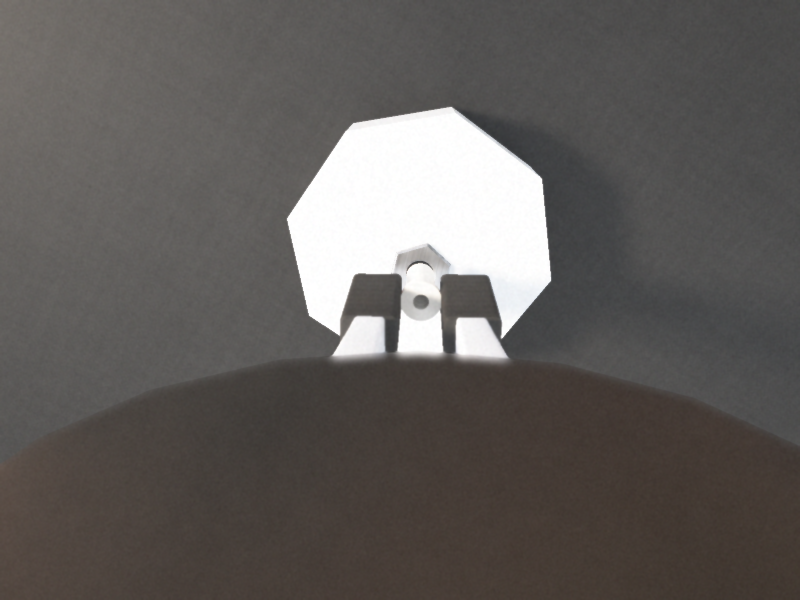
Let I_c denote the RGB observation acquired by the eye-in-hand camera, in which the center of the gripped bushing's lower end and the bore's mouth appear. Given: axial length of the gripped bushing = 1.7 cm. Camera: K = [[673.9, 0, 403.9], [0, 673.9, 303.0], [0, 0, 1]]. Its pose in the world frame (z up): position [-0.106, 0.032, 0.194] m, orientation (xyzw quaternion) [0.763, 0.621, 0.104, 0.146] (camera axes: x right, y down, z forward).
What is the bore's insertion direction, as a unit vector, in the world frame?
[0.00, 0.00, -1.00]
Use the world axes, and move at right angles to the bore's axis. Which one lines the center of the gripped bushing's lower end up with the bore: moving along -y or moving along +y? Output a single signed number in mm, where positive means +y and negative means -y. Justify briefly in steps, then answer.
Move right ≈ -0.1 mm, along [0.20, 0.98, 0.00]
Move farther from the camera ≈ 1.8 mm, along [0.98, -0.20, 0.00]
y: -0.1 × 0.98 + 1.8 × -0.2 = -0.5 mm
=> -0.5
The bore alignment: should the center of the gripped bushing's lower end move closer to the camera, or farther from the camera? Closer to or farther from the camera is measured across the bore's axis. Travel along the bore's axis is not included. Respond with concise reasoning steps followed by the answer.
Tip at (420, 276), bore at (419, 274)
Gap along the axis ≈ 7.0 mm
Pushed straight in, it lands at (420, 267)
Its miss has a component of 7.0 px closer to the camera
Scale that way ≈ 3.92 px/mm
Offset = 7.0 / 3.92 = 1.8 mm
=> farther
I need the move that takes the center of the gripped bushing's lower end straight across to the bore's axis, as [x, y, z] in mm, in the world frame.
[1.7, -0.5, 0.0]
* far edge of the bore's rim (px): (419, 287)
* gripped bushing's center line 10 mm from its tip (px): (420, 291)
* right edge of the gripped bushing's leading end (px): (434, 276)
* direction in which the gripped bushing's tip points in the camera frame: [0.01, -0.35, 0.94]
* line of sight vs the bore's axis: 18 degrees
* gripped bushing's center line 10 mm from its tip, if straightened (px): (420, 291)
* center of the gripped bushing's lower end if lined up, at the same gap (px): (419, 284)
